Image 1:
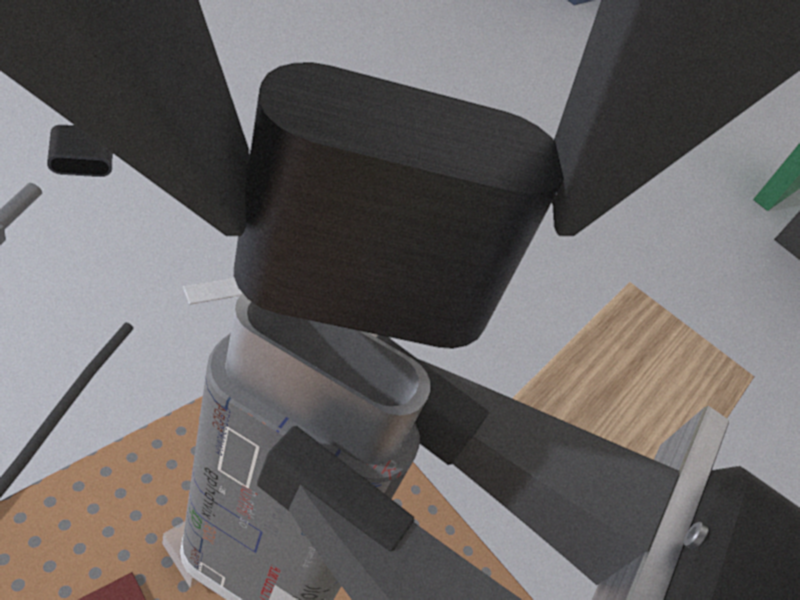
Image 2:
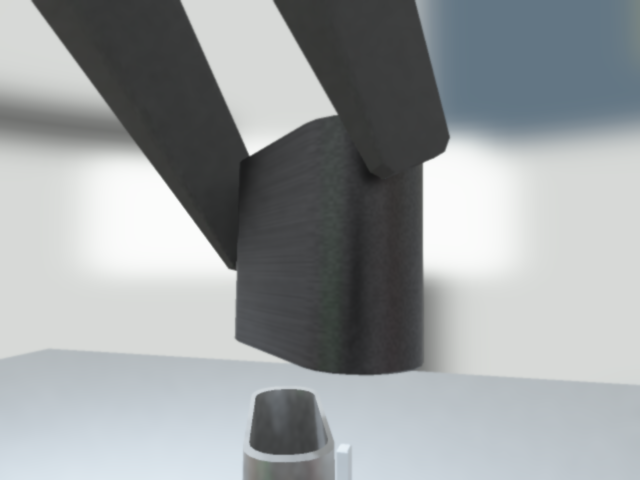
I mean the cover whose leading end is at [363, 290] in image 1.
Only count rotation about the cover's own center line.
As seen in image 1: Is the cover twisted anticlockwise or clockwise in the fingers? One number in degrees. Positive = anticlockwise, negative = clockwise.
-3.3
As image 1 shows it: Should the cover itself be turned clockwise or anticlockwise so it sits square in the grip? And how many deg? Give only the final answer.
3.3 degrees anticlockwise
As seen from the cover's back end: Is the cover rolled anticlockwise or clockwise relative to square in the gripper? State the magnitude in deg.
3.3 degrees clockwise
